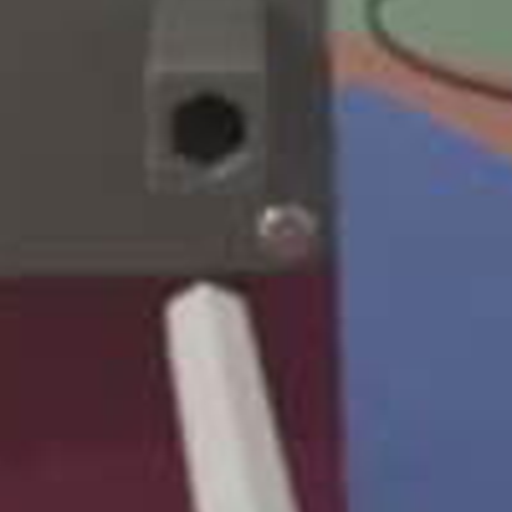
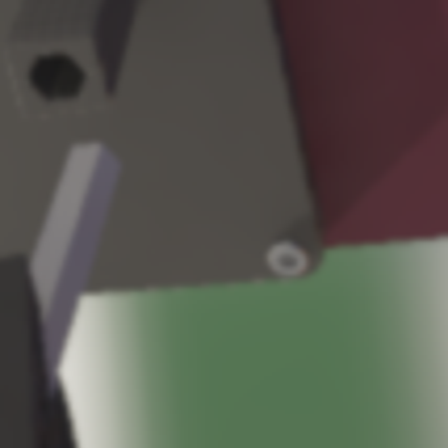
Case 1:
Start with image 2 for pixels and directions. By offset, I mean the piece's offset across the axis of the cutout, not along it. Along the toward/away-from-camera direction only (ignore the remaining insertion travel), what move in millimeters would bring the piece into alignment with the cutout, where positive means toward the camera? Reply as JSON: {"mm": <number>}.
{"mm": -3.8}

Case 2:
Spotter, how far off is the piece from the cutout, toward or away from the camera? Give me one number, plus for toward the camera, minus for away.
+3.8 mm

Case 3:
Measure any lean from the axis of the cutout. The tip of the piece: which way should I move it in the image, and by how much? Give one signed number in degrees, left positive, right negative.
1.7°

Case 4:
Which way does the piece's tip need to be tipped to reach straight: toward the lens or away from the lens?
Toward the lens, by 6.0°.

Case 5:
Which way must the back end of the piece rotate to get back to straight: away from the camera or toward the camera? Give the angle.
Away from the camera, 6.0°

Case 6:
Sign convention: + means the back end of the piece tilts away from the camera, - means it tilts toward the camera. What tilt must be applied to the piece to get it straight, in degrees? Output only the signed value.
+6.0

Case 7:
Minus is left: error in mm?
7.7 mm
